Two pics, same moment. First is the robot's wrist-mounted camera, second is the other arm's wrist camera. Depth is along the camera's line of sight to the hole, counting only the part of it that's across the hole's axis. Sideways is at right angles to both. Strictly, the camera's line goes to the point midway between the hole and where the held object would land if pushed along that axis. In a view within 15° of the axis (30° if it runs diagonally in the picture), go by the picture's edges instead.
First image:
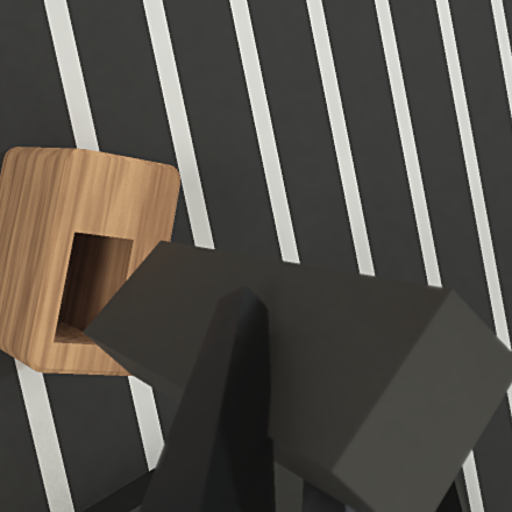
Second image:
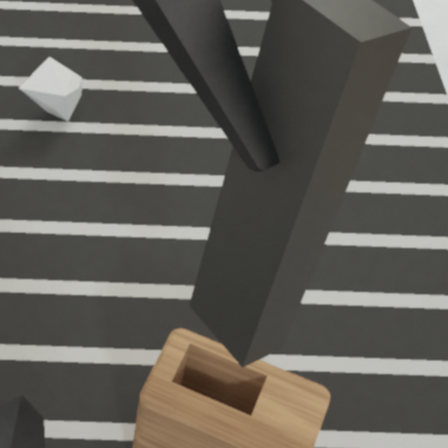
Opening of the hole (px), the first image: (94, 289)
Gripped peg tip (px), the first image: (146, 306)
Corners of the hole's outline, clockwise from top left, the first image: (74, 231), (133, 239), (114, 346), (53, 342)
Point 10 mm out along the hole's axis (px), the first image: (109, 294)
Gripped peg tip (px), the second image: (234, 326)
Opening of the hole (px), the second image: (219, 378)
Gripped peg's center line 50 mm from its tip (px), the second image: (272, 215)
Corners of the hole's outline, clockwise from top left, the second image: (189, 343), (267, 375), (251, 416), (171, 381)
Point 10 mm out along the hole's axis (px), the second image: (223, 363)
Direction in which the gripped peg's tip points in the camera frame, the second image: [-0.11, 0.73, 0.68]
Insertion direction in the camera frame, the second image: [-0.03, 0.66, 0.75]
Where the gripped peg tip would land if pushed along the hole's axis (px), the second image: (220, 378)
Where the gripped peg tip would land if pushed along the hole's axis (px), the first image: (94, 288)
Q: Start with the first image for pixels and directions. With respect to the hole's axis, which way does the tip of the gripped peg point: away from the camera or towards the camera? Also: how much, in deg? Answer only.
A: Away, 7°
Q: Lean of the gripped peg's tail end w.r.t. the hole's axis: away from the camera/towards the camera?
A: Towards
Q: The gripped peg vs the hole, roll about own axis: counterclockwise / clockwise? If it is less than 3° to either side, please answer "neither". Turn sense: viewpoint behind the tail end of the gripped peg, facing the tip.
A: Clockwise
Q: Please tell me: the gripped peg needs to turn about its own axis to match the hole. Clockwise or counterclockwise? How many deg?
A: Counterclockwise, 33°
